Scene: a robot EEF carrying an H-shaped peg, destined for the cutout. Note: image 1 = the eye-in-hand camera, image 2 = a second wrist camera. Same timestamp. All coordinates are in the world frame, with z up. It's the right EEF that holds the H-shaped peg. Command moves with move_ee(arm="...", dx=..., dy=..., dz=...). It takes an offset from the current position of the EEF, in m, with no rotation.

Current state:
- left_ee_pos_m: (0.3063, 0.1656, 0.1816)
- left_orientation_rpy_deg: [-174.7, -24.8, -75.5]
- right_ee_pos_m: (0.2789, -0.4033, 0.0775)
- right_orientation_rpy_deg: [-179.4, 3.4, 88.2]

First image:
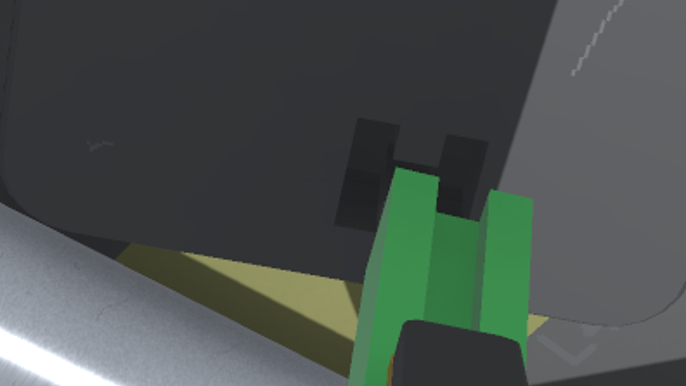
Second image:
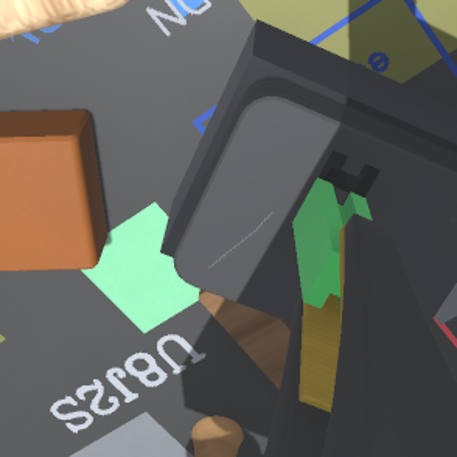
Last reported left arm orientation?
[-174.7, -24.8, -75.5]
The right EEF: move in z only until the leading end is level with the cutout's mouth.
move_ee(arm="right", dx=0.0000, dy=0.0000, dz=-0.0107)
